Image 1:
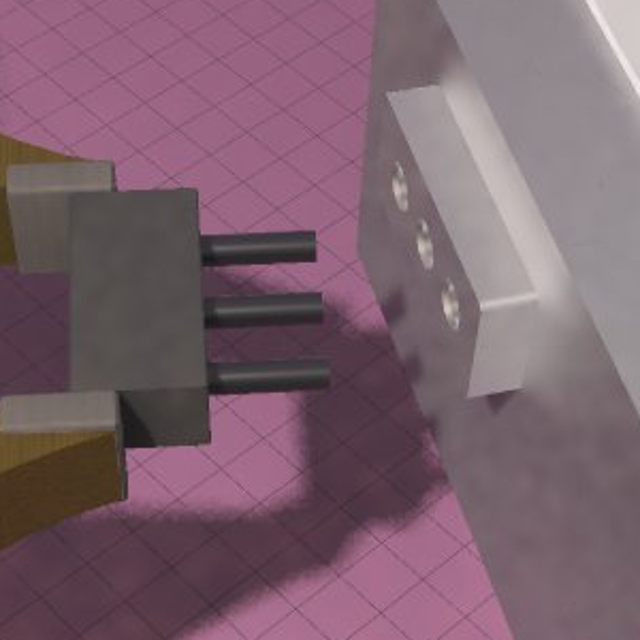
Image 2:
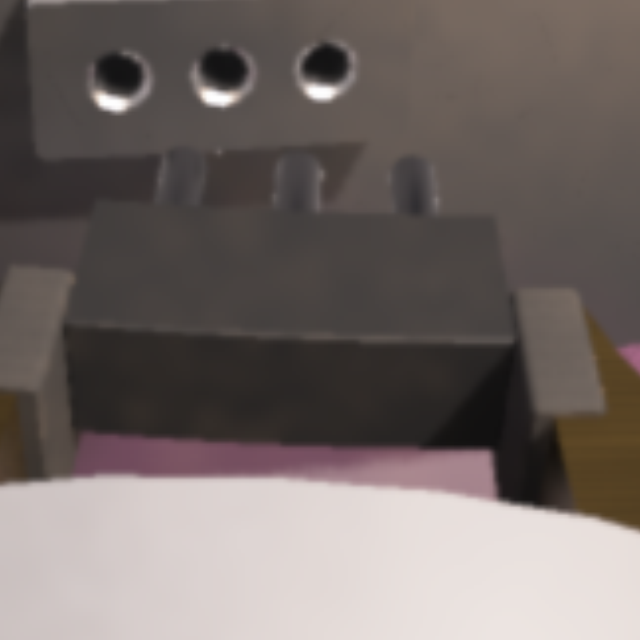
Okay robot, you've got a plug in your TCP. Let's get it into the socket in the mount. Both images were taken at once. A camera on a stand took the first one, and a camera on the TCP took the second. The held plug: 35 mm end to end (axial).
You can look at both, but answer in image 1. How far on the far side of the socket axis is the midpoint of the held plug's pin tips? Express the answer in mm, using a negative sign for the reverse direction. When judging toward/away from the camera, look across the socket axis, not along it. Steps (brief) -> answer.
Image 1: leading end at x=321, y=307, socket at x=424, y=244
Image 2: leading end at x=298, y=170, socket at x=223, y=75
Let g be the gap along the axis, d the offset away from image 1's camera, and s the offset downward in image 1
s ≈ 6.3 mm
In image 1 it looks 16.0 mm out along the axis: 0.96 g + 0.27 d = 16.0
In image 2 it looks 4.9 mm across the axis (right is positive): -0.81 d + 0.58 s = 4.9
Solving: g = 17.1 mm, d = -1.5 mm
Answer: -1.5
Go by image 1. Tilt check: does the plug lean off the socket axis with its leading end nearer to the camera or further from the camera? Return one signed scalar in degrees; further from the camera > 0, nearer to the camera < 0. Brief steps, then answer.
If it were straight, the plug would be seen about 78° from end-on
It's seen about 86° from end-on
Its tail end leans 86 - 78 = 8° further from the camera, so its leading end points nearer to the camera
Answer: -8
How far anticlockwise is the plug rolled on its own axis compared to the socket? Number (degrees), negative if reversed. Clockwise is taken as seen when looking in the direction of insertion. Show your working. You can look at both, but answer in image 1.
Across its leading end, its midline runs from x=314, y=235 to x=329, y=385
Matched to the socket, that would run from x=314, y=235 to x=329, y=384
So it's rolled about 0°
Answer: 0
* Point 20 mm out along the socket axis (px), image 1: x=291, y=268
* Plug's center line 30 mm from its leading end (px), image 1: x=111, y=317
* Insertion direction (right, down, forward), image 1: [0.96, -0.20, 0.19]
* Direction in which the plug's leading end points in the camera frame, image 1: [1.00, -0.05, 0.06]
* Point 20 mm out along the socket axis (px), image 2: x=248, y=164
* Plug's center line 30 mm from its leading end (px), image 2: x=288, y=353
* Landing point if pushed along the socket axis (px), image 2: x=272, y=94
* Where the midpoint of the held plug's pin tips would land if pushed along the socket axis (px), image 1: x=434, y=286
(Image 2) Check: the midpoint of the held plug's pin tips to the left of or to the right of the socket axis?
Right
